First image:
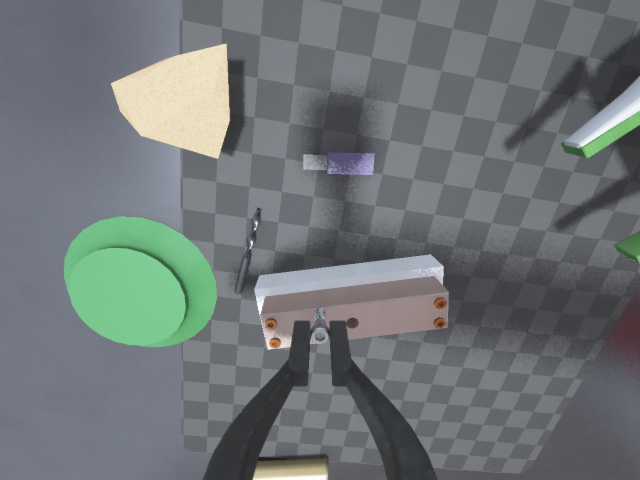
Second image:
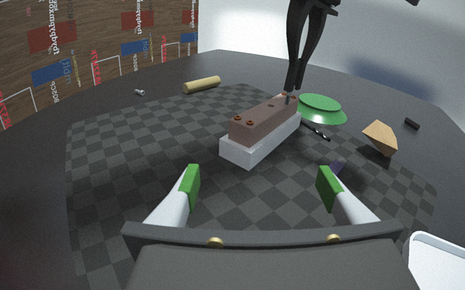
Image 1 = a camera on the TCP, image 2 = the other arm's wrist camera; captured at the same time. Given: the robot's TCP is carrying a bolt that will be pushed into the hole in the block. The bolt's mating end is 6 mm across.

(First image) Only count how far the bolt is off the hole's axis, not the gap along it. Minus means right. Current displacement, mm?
17.1 mm

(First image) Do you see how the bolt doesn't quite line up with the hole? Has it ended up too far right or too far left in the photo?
It's ended up too far left.

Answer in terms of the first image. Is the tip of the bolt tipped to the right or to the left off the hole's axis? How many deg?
Right, 2°

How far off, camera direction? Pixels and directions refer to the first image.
10.7 mm too close to the camera.

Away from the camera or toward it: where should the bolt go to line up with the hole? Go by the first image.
Away from it

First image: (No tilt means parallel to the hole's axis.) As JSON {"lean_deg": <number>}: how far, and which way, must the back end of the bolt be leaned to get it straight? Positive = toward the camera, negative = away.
{"lean_deg": -4}

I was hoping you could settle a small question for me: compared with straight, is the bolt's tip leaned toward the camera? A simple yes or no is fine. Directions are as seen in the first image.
No
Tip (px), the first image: (319,312)
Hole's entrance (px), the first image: (352,323)
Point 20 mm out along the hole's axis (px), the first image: (358,347)
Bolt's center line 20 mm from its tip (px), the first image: (319,333)
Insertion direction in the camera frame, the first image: [-0.04, -0.33, 0.94]
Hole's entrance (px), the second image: (270,105)
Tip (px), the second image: (286,104)
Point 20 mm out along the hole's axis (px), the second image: (273,87)
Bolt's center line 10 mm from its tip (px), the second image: (288,95)
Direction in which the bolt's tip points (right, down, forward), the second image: [-0.12, 0.82, 0.56]
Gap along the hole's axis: 0.3 mm
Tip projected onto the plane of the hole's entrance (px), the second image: (286,104)
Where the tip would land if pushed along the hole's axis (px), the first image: (319,311)

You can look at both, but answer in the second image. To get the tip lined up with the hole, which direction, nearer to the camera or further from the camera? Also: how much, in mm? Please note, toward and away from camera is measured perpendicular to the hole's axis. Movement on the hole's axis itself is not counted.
Nearer, 11.9 mm

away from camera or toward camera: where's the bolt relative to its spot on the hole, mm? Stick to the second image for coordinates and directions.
away from camera, 11.9 mm
